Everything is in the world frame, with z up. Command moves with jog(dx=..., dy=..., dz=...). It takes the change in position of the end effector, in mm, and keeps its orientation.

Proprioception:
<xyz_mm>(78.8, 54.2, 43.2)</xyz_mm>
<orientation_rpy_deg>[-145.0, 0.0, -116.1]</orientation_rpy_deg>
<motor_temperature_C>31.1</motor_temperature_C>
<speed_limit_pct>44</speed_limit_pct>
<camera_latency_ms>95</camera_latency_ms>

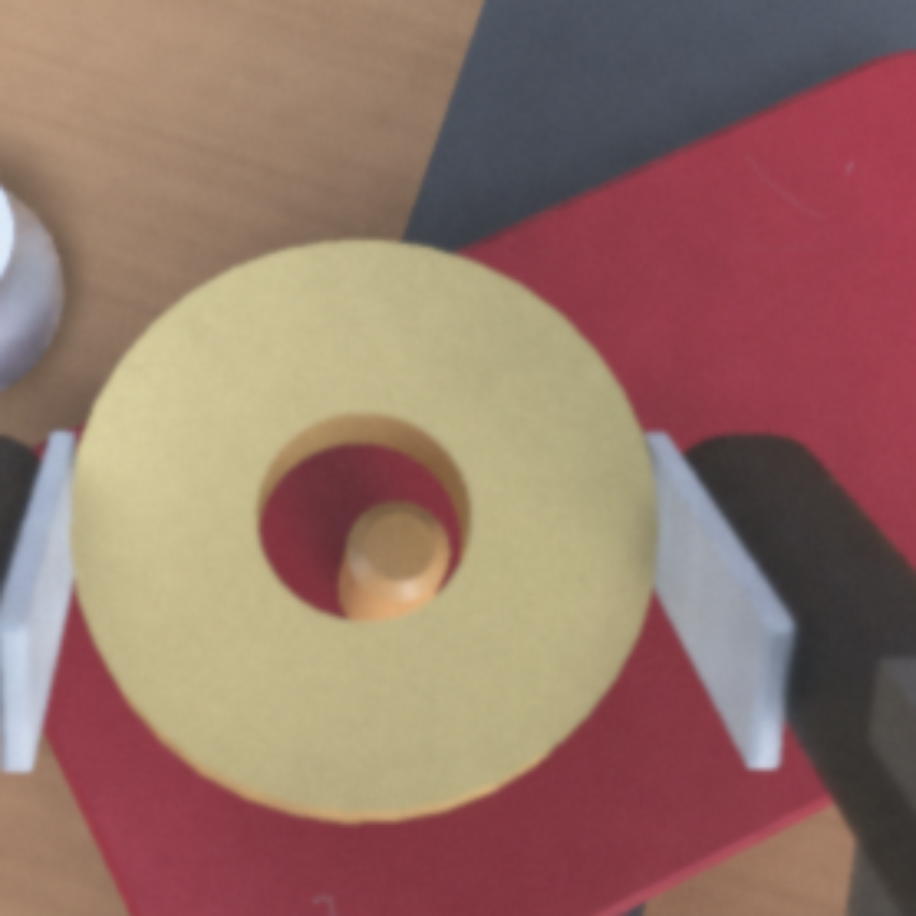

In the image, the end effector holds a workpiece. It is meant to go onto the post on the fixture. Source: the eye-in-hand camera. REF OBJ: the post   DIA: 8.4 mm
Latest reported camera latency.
95 ms
